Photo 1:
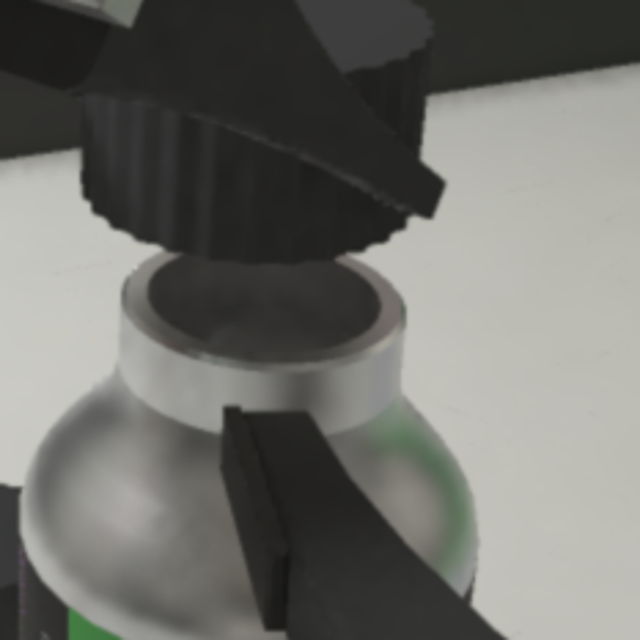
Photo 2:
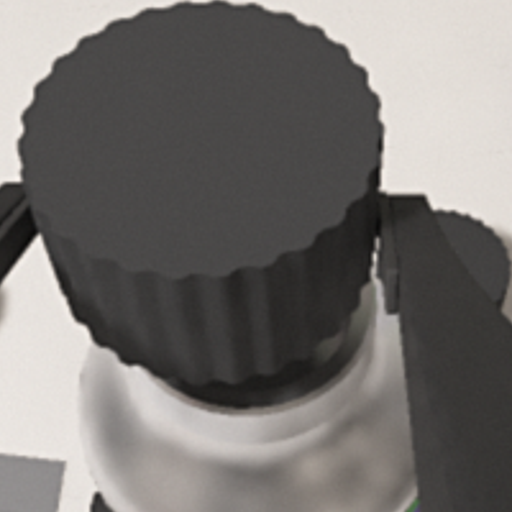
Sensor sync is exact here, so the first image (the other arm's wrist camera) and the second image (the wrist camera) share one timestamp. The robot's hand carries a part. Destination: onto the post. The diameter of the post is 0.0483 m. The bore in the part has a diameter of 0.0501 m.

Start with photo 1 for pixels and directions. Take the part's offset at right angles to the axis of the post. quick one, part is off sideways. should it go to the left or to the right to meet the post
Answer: to the right
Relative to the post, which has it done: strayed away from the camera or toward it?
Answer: away
